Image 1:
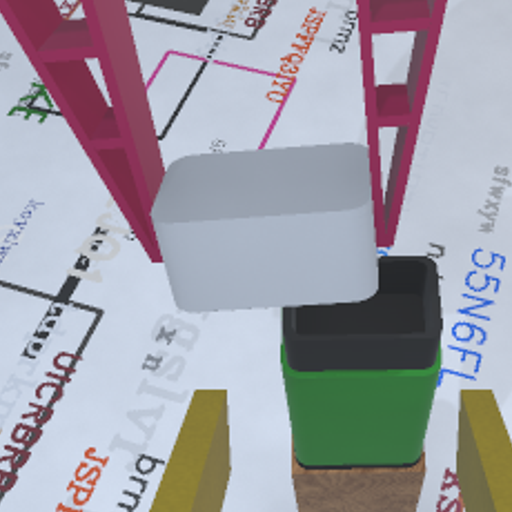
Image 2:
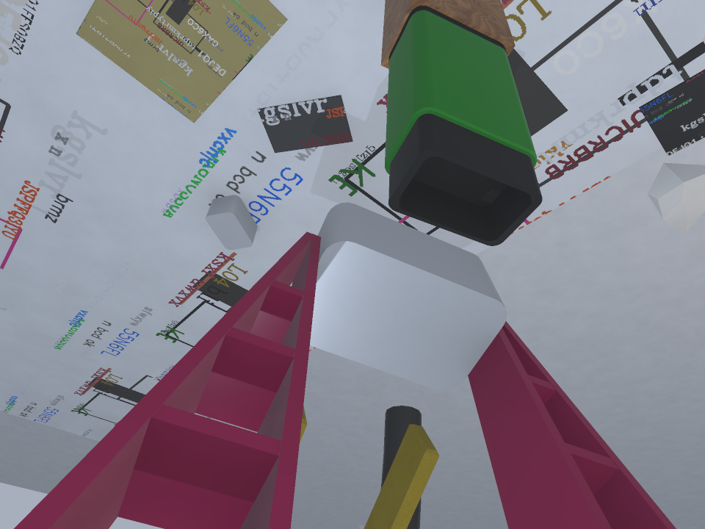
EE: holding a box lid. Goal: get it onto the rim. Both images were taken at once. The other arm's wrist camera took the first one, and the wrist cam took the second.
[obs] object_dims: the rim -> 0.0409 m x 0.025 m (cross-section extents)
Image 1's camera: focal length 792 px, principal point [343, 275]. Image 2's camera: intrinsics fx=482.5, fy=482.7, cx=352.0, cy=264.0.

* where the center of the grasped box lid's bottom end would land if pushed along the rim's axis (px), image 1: [287, 329]
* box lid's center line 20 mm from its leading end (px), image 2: [397, 315]
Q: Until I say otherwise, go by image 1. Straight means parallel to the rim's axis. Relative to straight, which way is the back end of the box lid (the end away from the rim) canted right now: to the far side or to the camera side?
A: Far side
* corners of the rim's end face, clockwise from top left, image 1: [283, 258], [436, 255], [444, 338], [281, 340]
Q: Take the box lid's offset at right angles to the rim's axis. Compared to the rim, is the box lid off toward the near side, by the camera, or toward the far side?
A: Toward the near side, 8.6 mm.
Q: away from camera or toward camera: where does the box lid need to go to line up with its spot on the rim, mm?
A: away from camera, 8.6 mm
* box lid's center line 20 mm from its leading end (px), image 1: [266, 191]
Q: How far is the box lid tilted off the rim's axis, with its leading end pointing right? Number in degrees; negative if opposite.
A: 4
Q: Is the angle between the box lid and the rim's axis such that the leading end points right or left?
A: right
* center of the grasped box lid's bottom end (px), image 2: [391, 273]
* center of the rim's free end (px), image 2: [464, 202]
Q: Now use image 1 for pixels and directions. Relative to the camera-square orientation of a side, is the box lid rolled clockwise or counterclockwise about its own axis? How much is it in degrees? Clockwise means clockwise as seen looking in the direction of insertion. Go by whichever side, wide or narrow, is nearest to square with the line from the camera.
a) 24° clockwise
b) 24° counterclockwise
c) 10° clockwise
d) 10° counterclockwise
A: c
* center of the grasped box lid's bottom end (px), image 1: [279, 268]
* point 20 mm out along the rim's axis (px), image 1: [362, 253]
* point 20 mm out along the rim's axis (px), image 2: [469, 251]
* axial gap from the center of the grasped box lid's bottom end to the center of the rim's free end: 28.3 mm
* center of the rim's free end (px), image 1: [361, 296]
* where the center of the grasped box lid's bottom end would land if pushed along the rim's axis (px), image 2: [392, 201]
